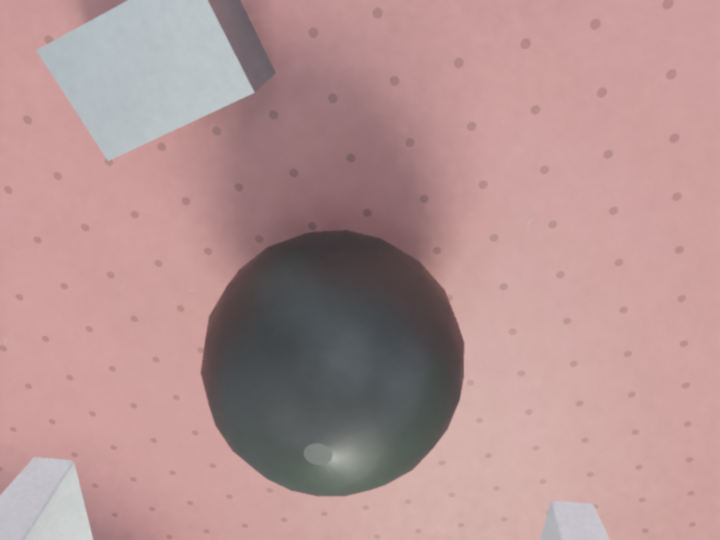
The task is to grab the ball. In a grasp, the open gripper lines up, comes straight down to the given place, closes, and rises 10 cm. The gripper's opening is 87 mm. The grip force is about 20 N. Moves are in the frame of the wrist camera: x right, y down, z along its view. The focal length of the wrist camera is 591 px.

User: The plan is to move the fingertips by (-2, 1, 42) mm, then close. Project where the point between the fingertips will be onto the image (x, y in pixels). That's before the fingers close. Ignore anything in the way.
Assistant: (315, 460)

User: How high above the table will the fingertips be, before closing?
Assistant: 62 mm

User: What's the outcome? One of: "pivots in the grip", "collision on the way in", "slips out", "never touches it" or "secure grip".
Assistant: slips out

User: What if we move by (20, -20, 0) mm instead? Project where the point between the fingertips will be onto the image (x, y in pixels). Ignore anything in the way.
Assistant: (412, 421)

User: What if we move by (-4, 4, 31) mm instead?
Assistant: (302, 487)

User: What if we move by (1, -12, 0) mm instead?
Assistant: (315, 462)

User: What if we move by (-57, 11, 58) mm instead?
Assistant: (129, 477)

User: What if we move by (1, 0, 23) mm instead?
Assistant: (321, 481)
